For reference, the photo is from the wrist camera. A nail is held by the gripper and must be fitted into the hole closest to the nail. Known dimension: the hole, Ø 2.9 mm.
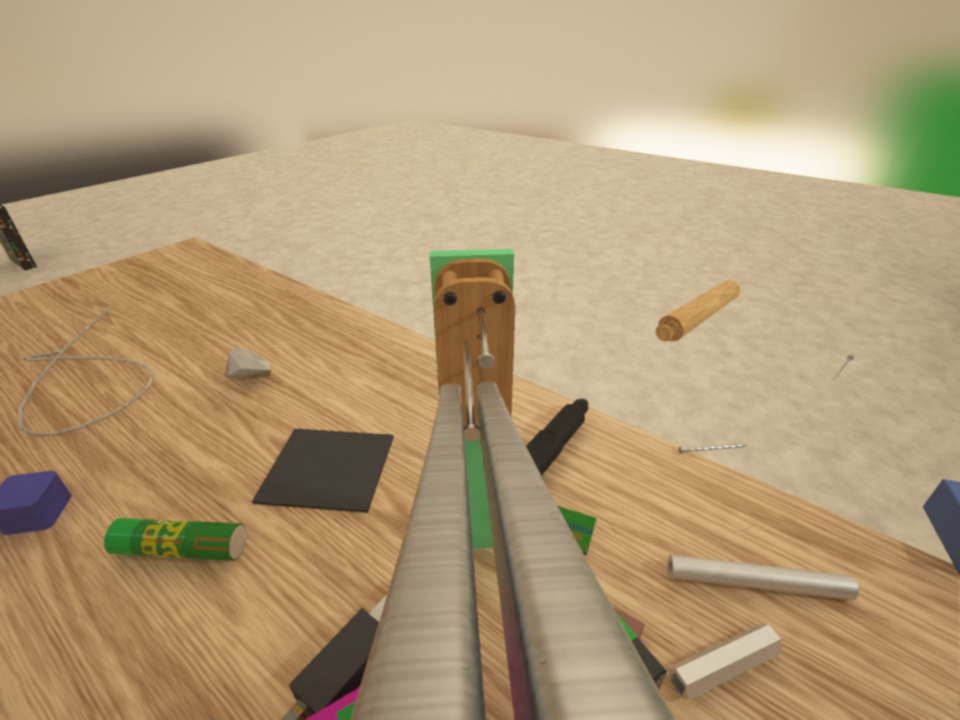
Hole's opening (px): (480, 337)
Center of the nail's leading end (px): (466, 338)
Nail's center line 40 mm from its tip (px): (470, 421)
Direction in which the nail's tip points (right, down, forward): [-0.05, -0.57, 0.82]
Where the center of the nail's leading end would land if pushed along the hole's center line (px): (465, 325)
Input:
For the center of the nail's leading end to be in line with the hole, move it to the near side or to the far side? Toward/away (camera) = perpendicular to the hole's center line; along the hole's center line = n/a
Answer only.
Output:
Far side
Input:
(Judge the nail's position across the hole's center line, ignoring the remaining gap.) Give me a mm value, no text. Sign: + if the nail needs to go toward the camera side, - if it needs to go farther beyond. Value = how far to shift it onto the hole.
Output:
-5.3
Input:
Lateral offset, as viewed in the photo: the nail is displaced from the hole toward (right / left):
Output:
Left
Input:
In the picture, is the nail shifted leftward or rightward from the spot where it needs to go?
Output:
It's shifted leftward.
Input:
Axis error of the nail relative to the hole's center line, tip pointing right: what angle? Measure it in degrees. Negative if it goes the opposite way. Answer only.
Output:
0
